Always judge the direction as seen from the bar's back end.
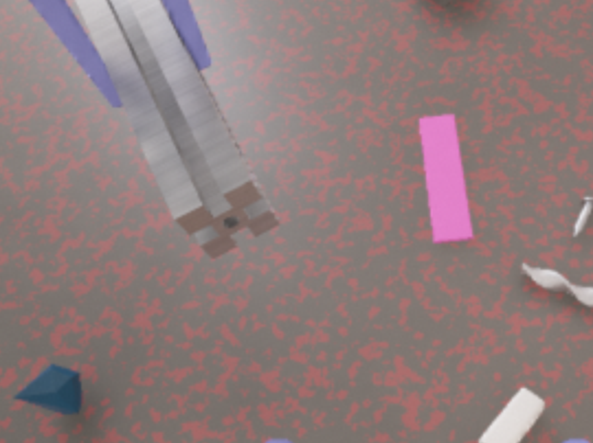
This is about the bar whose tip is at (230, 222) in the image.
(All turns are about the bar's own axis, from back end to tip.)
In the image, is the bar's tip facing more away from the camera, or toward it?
Toward
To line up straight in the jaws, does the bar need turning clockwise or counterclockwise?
Counterclockwise
